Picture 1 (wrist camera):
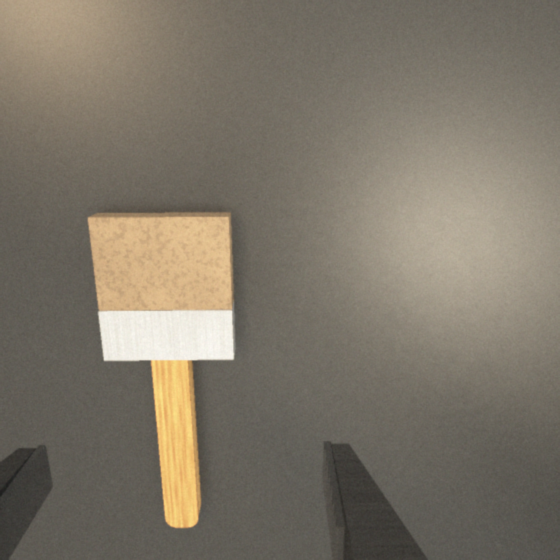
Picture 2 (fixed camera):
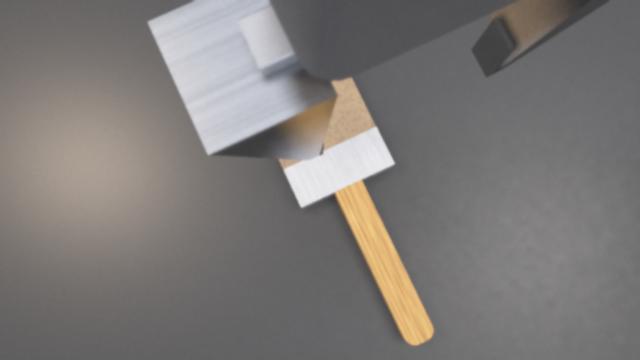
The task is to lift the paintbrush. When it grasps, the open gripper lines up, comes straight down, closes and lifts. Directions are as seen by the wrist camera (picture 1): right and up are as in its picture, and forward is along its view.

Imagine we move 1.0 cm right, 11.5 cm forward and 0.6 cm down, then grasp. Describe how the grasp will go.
A finger hits the paintbrush on the way in.

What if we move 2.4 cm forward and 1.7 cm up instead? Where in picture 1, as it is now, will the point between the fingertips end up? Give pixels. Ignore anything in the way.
(199, 390)

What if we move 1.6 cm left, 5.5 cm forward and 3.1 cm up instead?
(173, 338)
